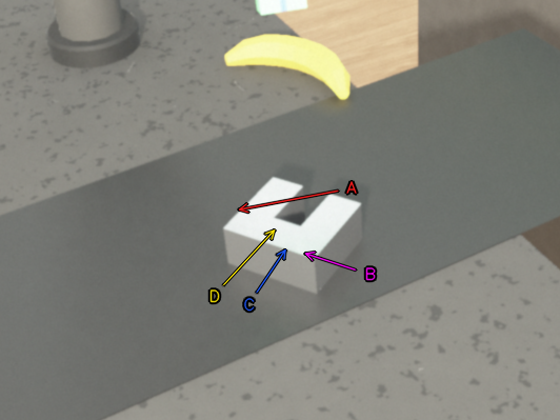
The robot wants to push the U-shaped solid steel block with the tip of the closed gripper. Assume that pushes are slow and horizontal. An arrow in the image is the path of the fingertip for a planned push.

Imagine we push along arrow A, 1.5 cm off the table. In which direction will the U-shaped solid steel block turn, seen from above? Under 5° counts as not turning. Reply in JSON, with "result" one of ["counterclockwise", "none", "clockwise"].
{"result": "counterclockwise"}
